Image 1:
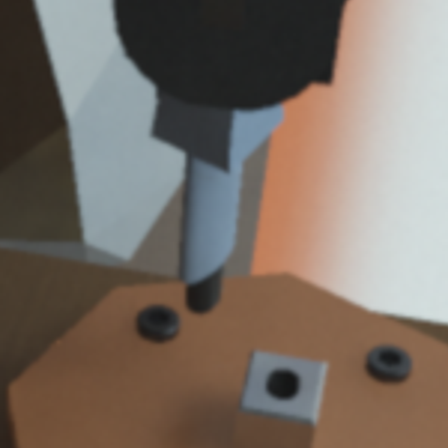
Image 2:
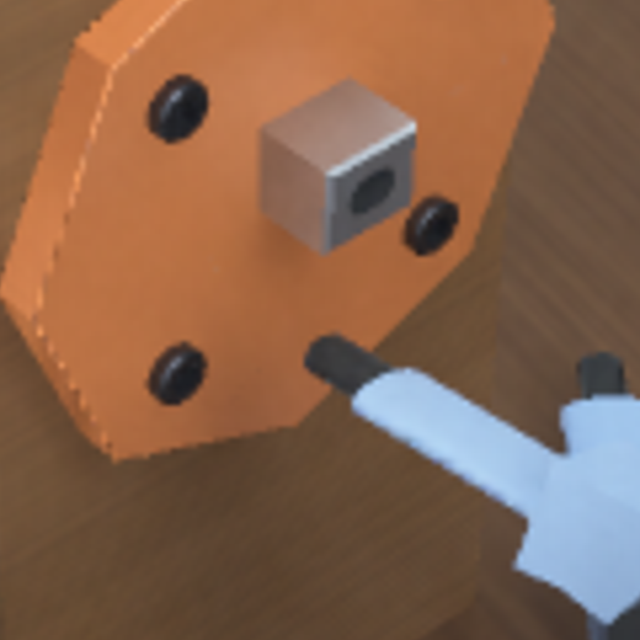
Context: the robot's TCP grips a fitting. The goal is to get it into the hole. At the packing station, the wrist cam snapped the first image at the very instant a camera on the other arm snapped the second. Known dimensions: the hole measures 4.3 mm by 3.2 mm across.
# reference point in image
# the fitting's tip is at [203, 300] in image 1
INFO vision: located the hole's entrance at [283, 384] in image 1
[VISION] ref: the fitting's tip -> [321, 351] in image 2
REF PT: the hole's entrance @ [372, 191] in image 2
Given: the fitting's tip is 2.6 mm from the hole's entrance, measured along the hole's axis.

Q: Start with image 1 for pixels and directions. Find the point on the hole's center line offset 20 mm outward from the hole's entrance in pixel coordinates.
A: [309, 219]
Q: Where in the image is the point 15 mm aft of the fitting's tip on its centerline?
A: [211, 188]
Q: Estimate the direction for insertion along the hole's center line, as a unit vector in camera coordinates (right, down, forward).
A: [0.00, 0.72, 0.70]
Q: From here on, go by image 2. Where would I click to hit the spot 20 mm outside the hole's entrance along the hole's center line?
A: [579, 333]
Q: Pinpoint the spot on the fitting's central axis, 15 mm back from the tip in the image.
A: [486, 452]
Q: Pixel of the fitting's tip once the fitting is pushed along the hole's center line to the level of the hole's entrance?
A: [296, 333]
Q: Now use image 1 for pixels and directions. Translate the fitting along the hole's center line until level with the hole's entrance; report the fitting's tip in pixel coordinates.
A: [201, 320]
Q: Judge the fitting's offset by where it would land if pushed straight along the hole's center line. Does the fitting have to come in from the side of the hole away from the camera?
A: Yes
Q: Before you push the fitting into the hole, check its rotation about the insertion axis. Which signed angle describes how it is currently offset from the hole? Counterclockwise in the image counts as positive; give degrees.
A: -24°
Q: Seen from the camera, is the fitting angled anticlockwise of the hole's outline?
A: No
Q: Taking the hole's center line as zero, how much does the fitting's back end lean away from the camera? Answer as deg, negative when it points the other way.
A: -6
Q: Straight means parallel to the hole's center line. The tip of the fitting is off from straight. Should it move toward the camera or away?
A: toward
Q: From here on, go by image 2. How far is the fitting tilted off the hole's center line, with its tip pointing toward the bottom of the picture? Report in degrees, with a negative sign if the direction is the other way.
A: 4
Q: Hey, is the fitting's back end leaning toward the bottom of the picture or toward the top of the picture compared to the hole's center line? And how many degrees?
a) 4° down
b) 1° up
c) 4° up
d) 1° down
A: c
